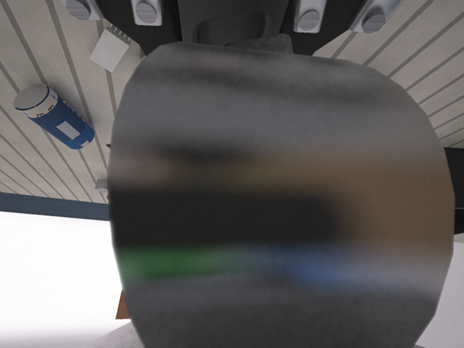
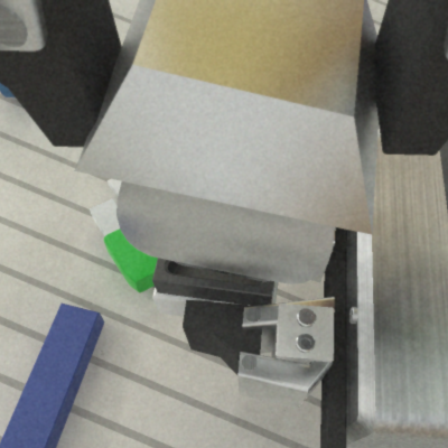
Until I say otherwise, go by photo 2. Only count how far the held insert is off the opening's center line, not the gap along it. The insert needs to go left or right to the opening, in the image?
Left
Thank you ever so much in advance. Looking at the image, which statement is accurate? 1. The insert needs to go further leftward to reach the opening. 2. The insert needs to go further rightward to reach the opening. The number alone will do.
1
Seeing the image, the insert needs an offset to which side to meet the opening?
The left
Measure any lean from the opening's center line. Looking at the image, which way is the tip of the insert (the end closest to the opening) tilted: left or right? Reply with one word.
left
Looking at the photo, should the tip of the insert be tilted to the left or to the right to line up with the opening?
To the right.
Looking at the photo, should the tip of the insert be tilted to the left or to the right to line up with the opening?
To the right.
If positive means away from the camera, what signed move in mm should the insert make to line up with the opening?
+5.0 mm
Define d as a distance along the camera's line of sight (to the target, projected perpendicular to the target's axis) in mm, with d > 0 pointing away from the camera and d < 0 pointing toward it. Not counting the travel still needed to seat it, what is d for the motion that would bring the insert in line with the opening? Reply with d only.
5.0
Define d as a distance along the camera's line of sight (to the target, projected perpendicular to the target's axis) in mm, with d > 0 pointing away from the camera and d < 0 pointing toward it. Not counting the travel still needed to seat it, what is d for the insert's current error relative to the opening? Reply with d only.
-5.0
